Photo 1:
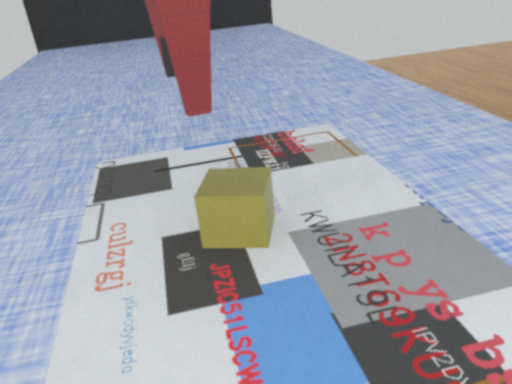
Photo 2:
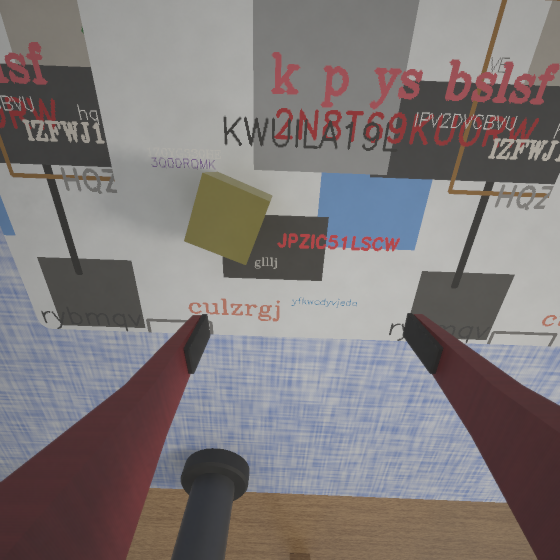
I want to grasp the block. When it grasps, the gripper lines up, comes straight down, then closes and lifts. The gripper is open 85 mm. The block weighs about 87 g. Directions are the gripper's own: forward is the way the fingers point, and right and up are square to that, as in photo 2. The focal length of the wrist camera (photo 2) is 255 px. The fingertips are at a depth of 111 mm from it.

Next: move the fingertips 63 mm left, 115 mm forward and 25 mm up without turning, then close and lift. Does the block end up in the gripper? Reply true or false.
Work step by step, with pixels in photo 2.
Open fingertips: [166, 220] and [270, 219]
Their height above the table: 9 mm
Way in: clear.
The fingers overlap it by 34 mm from their tips.
Width at the pads: 53 mm
Once gripped, the pads press on it about 20° from head-on.
Weight: about 87 g
Center of mass: [231, 216], 5 mm horizontally from the middle of where it's gripped
The pads can hold that.
Answer: true

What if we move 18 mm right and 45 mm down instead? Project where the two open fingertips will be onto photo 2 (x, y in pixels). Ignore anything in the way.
[255, 399] and [424, 399]

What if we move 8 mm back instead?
[203, 335] and [411, 334]

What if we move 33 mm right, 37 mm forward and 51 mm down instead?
[283, 359] and [415, 359]

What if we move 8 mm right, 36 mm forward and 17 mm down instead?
[241, 314] and [385, 314]
